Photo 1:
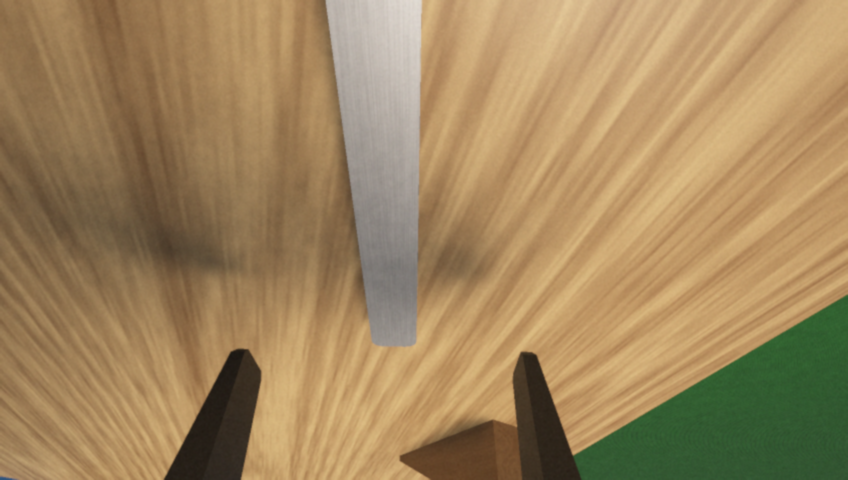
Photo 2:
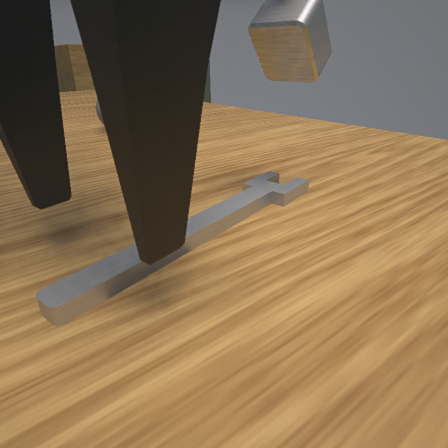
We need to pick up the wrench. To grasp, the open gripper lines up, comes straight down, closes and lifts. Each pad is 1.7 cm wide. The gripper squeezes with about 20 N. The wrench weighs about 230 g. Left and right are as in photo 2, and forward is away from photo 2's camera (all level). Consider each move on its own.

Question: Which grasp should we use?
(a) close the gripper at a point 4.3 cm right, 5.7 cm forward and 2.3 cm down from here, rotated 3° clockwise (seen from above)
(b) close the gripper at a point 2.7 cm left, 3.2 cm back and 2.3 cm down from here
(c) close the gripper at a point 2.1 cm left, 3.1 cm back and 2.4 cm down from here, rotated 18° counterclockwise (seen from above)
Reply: (a)

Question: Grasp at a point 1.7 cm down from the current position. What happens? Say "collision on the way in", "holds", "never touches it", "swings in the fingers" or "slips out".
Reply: never touches it

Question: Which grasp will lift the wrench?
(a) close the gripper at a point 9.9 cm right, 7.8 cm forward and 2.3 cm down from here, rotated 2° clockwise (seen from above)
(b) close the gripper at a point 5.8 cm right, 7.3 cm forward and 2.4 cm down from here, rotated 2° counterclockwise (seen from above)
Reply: (b)

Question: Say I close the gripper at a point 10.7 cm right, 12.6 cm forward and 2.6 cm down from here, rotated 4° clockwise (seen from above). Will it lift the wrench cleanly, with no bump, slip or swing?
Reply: No
